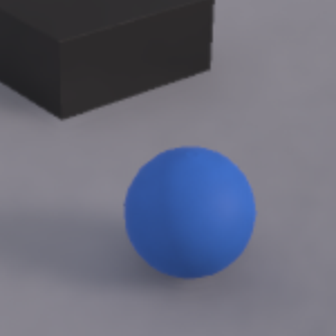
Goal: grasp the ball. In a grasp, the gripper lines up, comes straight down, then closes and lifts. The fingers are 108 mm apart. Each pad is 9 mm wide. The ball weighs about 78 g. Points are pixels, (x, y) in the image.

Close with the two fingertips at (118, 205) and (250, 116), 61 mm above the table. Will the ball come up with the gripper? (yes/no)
no
